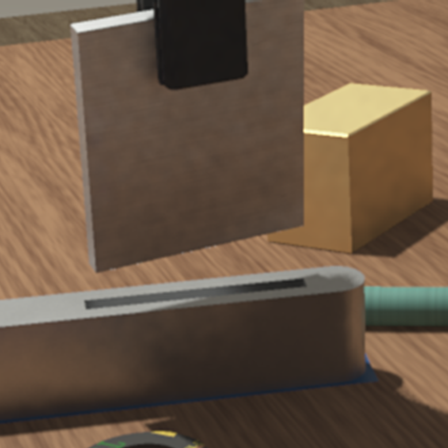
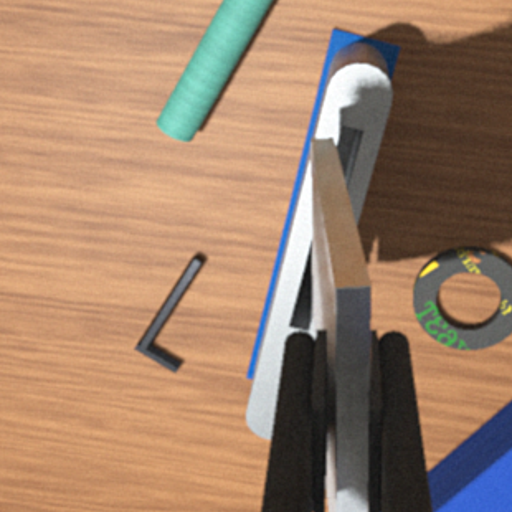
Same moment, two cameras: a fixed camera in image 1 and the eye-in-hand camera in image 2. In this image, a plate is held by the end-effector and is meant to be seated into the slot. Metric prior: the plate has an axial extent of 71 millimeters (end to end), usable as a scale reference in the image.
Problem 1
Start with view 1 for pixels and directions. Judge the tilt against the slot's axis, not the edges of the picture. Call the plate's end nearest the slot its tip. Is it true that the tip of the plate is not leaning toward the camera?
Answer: Yes
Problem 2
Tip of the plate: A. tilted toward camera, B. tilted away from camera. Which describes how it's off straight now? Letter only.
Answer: B
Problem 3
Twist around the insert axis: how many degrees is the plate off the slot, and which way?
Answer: 14°, counterclockwise
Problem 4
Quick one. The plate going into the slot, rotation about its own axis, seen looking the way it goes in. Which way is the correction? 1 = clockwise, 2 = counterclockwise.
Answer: 1
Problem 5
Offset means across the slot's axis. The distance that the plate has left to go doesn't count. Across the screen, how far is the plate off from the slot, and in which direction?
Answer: 1.5 mm to the right
